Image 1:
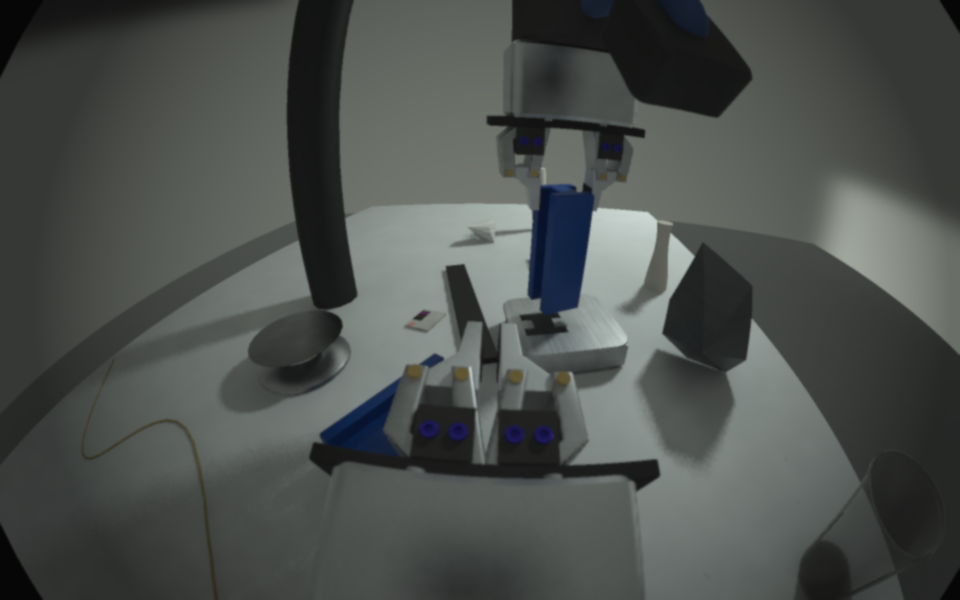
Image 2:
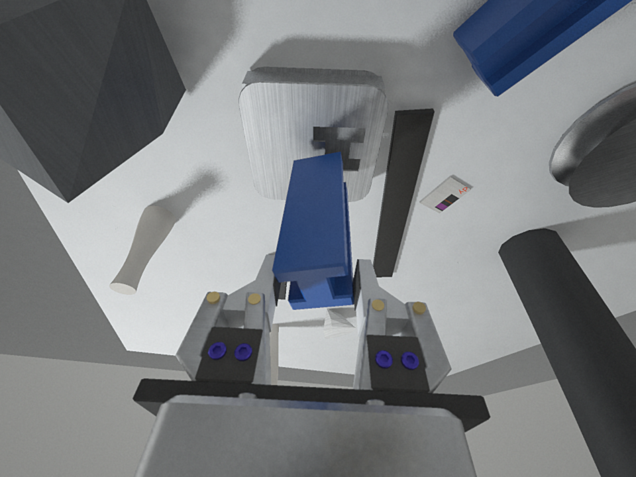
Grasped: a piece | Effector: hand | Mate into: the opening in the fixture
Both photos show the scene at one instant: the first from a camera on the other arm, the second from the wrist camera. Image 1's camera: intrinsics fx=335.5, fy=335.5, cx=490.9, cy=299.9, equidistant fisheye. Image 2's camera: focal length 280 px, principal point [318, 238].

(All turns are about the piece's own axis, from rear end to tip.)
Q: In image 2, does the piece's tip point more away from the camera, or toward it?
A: Away

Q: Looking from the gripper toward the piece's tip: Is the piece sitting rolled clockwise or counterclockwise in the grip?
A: Counterclockwise
